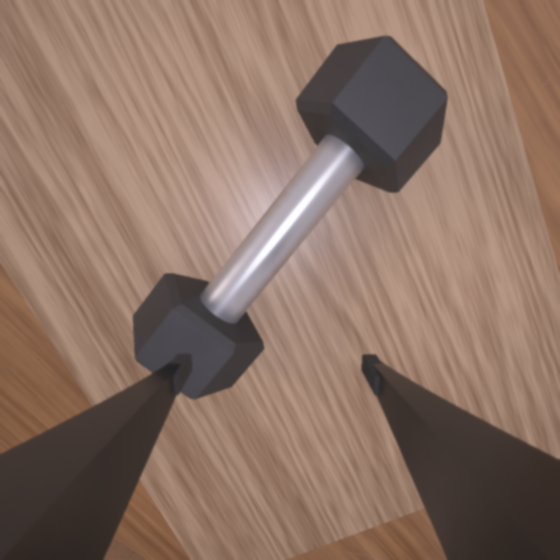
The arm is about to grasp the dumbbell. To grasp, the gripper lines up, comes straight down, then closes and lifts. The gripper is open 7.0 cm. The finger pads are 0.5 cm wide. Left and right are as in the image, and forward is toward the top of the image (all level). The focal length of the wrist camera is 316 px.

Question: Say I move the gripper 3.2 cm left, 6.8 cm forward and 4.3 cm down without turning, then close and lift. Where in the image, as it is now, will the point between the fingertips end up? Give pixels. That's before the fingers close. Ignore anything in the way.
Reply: [213, 199]

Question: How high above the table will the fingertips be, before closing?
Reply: 2.5 cm

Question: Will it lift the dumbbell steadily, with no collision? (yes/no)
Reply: no

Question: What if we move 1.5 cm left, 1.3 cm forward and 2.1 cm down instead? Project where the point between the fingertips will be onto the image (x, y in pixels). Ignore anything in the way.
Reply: [246, 315]

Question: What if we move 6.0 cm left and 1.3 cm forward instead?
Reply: [129, 333]

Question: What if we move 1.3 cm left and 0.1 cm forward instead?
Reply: [244, 359]

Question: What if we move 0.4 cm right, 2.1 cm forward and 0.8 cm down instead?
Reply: [285, 307]

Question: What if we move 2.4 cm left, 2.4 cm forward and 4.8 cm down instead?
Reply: [234, 281]
